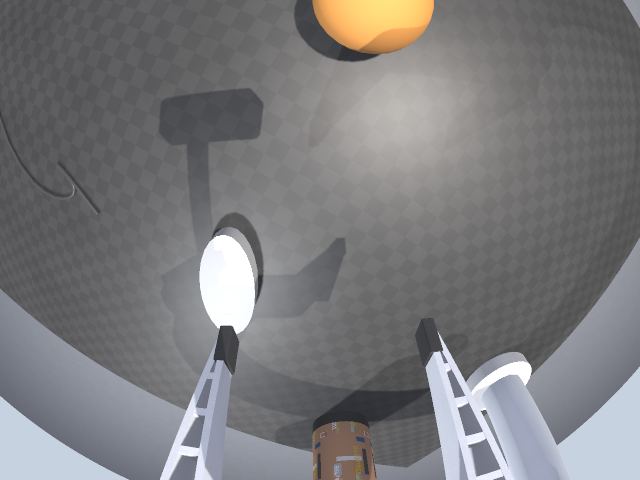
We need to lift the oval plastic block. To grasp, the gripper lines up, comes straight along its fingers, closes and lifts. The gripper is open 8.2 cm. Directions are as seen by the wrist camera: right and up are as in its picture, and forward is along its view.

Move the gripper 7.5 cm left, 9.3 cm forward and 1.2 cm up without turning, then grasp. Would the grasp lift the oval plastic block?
Yes.

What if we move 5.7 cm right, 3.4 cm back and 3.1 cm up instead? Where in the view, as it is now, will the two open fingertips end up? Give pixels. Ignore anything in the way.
[381, 275] and [566, 261]

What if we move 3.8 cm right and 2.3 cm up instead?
[320, 285] and [490, 275]

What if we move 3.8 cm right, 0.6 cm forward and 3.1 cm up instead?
[320, 264] and [485, 257]

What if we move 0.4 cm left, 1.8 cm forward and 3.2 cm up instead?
[237, 260] and [401, 255]

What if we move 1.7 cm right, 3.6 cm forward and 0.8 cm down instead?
[284, 329] and [425, 321]

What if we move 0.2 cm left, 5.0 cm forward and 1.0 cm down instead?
[255, 325] and [388, 320]

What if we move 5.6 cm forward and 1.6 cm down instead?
[261, 331] and [389, 327]

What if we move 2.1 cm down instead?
[239, 374] and [414, 368]
